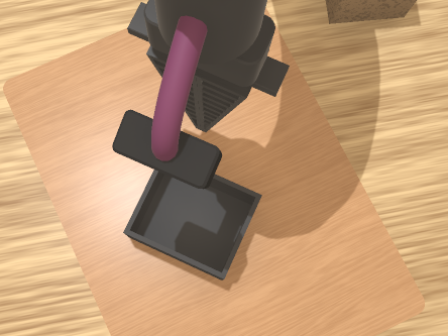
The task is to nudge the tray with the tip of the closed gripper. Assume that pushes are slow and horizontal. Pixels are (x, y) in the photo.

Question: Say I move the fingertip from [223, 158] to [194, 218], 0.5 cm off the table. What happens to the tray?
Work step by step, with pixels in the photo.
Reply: In the photo, it goes mostly down.
The center of mass is at [193, 218].
The push's line passes through the center of mass.
Pushing down, through the center of mass, slides it with almost no turn.
Answer: It slides along with almost no turn.
